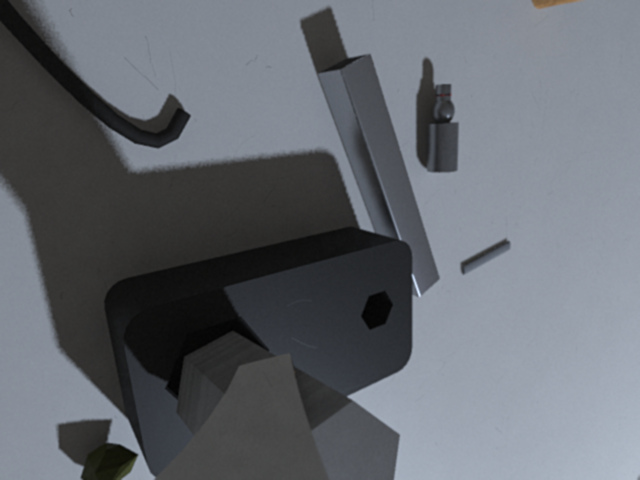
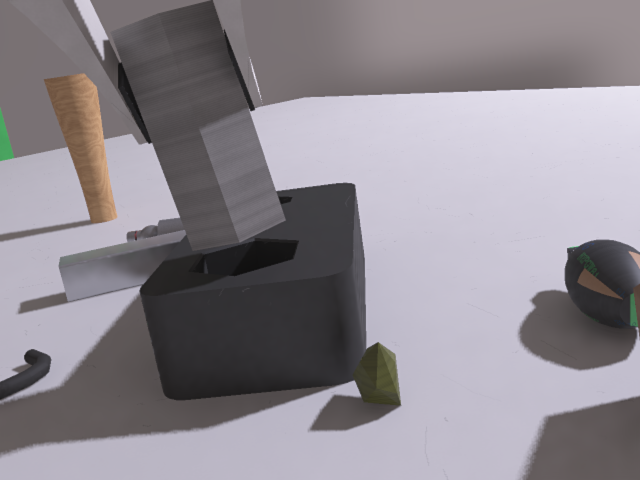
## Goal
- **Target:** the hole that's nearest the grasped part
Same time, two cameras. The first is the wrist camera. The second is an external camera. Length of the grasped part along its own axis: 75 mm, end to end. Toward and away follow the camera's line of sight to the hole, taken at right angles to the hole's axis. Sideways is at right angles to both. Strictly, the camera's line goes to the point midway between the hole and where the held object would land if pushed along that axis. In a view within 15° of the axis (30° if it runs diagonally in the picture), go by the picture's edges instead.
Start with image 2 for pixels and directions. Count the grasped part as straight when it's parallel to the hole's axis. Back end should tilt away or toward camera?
toward

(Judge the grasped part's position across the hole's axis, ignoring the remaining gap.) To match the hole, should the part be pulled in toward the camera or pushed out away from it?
Pushed out

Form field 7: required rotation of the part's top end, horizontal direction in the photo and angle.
Right, 9°
